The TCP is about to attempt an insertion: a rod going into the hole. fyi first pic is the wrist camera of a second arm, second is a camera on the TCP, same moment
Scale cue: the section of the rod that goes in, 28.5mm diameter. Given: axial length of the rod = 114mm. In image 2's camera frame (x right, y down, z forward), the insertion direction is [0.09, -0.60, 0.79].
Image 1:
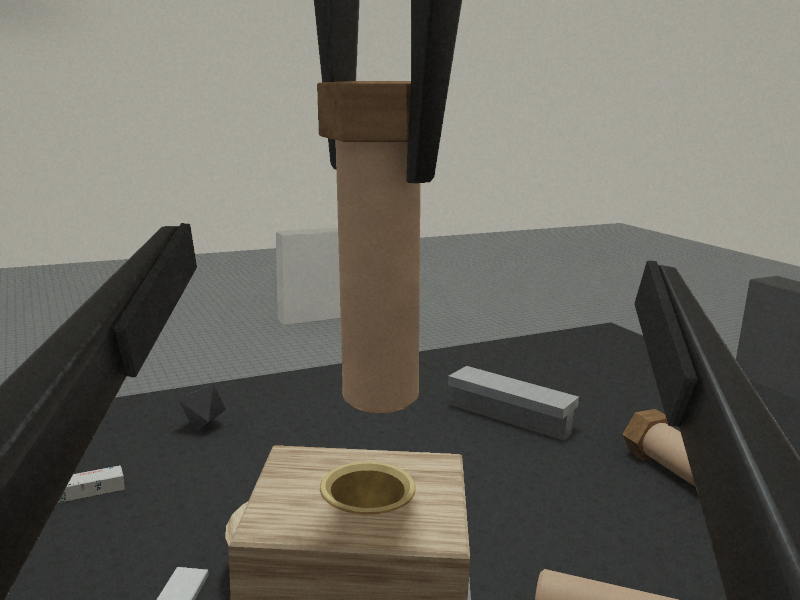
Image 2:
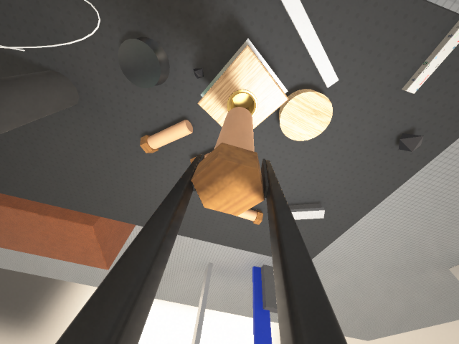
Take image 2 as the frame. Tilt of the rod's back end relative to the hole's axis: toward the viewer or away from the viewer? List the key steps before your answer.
Tip at (239, 120)
50 mm back along its center line: (236, 139)
If it were straight, that would be at (236, 142)
The difference has a component of 2.4 px toward the viewer
At about 1.1 px/mm, that's 2.4 / 1.1 = 2.2 mm
Its back end leans asin(2.2 / 50) = 3° that way, so its tip points away from the viewer
Final answer: toward
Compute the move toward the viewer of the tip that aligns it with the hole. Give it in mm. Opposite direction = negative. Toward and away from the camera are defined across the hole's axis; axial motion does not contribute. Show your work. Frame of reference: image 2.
Image 2: tip at (239, 120), hole at (242, 106)
Image 1: tip at (380, 398), hole at (367, 484)
Let g be the gap along the axis, d the offset away from image 2's camera, and s the offset to the right in image 2
s ≈ -1.7 mm
In image 2 it looks 14.0 mm out along the axis: 0.28 g + 0.96 d + 0.01 s = 14.0
In image 1 it looks 31.7 mm out along the axis: 0.86 g + 0.3 d + 0.41 s = 31.7
Solving: g = 36.3 mm, d = 4.0 mm
Final answer: +4.0
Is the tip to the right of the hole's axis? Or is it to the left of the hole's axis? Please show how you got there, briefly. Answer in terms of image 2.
Tip at (239, 120), hole at (242, 106)
Gap along the axis ≈ 36.2 mm
Pushed straight in, it lands at (240, 109)
Its miss has a component of 1.4 px to the left
Scale that way ≈ 0.82 px/mm
Offset = 1.4 / 0.82 = 1.7 mm
Final answer: left
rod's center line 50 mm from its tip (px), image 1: (379, 270)
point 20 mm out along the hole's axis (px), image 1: (368, 438)
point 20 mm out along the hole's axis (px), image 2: (241, 111)
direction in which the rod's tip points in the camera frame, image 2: [0.09, -0.56, 0.82]
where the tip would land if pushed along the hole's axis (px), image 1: (378, 483)
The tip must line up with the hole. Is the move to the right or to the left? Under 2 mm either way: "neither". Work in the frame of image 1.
left
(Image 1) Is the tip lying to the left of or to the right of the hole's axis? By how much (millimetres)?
right, 4.2 mm
